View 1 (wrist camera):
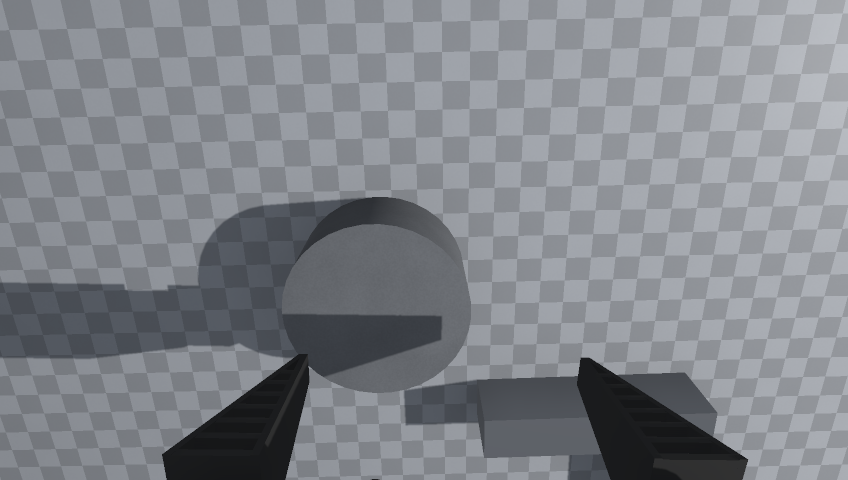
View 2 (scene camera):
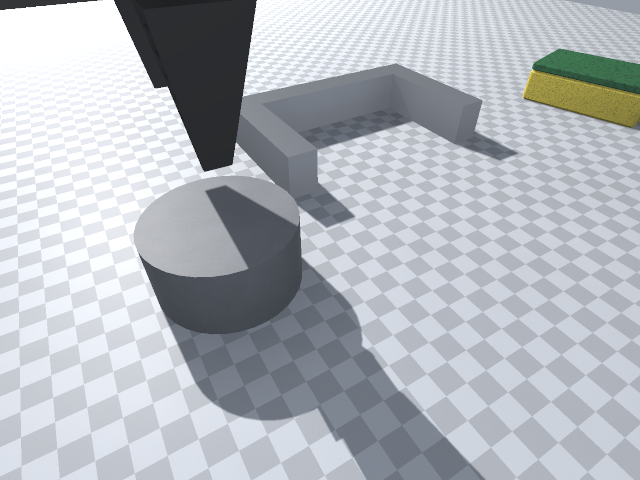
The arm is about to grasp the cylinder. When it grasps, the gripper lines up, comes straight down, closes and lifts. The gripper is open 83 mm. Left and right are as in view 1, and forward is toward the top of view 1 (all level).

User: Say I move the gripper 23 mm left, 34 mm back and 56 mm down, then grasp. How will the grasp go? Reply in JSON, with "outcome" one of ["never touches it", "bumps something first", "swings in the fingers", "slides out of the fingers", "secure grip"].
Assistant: {"outcome": "slides out of the fingers"}

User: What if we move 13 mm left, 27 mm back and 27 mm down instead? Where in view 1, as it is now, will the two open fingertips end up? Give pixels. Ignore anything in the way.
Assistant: (293, 389) and (517, 391)

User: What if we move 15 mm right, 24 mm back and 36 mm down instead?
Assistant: (370, 366) and (585, 369)
